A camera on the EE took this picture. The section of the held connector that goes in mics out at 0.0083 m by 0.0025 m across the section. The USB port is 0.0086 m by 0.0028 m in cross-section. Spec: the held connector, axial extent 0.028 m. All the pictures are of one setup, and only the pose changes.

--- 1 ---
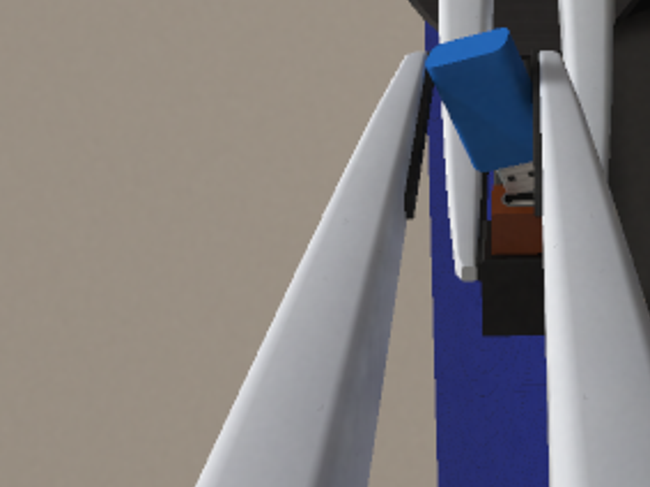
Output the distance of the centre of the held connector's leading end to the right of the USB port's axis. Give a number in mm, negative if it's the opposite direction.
0
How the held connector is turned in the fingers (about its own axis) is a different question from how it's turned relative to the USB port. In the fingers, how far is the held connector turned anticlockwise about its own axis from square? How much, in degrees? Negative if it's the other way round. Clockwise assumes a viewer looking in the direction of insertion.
-10.7
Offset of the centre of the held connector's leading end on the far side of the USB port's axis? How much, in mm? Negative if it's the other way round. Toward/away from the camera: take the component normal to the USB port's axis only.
0
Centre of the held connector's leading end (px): (530, 186)
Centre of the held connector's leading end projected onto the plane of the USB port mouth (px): (530, 199)
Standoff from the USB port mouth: 2 mm

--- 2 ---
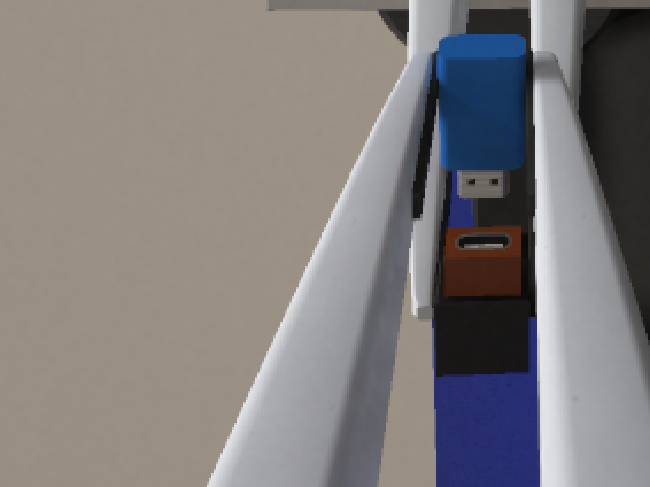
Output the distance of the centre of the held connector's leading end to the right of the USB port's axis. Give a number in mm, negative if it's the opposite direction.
0
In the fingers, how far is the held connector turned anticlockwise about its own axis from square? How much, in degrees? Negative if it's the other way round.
0.0
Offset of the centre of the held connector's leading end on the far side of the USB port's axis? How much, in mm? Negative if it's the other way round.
0
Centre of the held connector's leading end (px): (483, 193)
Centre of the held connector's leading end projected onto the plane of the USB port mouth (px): (483, 241)
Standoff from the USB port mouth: 10 mm

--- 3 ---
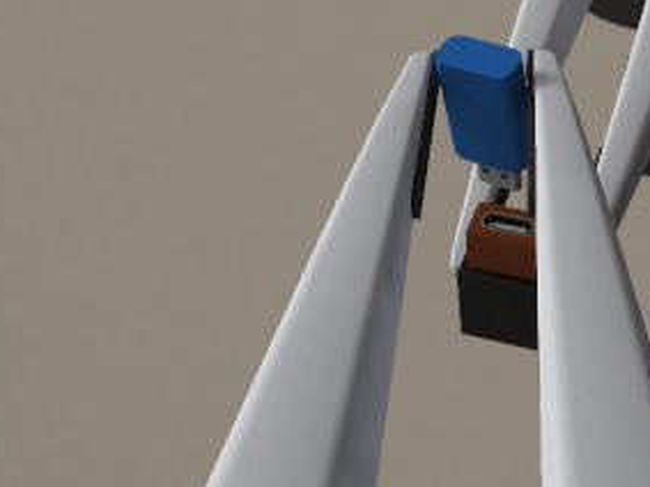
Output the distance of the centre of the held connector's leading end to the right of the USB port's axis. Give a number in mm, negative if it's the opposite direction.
-1
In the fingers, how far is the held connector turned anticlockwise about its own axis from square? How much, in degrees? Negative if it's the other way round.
-28.5
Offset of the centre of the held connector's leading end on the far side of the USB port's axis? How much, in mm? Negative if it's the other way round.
1
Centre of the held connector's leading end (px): (500, 181)
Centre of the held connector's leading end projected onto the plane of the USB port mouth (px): (502, 219)
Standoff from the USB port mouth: 9 mm

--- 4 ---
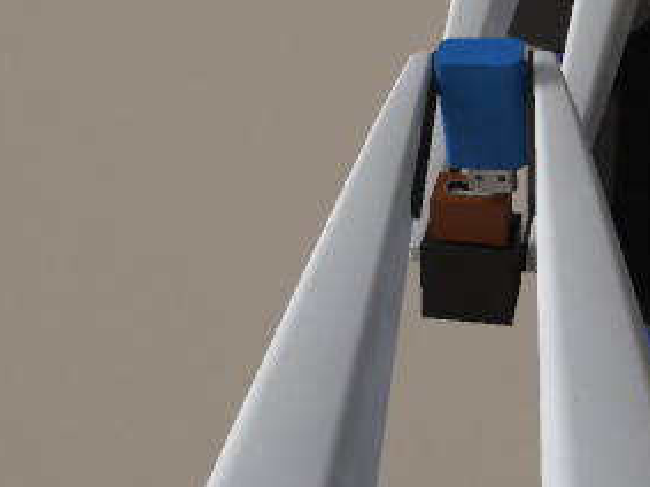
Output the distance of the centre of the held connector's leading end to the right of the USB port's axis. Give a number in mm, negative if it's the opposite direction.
4
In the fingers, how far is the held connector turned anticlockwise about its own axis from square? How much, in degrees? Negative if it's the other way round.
-7.7
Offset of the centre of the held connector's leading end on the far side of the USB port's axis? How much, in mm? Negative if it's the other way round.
-2
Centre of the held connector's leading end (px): (493, 188)
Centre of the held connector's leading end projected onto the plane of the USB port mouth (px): (493, 194)
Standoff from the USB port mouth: 1 mm

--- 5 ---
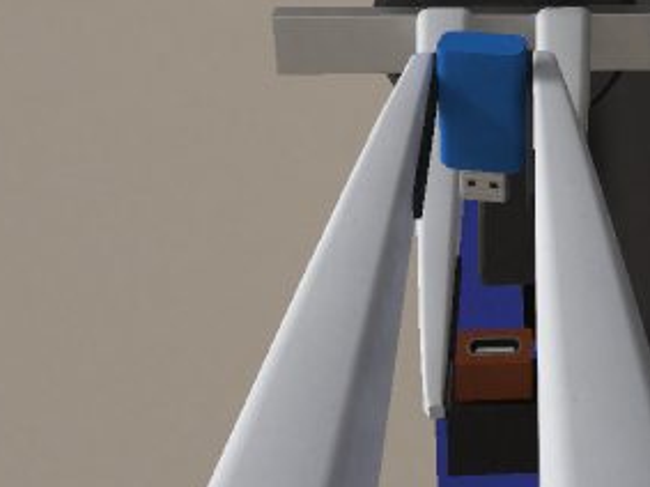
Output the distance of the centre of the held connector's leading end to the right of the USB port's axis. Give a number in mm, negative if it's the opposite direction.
-1
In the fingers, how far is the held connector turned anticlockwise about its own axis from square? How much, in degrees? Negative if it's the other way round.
-11.9
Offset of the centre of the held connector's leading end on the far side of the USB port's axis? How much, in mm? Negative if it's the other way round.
2
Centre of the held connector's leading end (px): (485, 197)
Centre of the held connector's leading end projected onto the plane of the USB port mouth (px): (485, 338)
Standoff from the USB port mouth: 30 mm
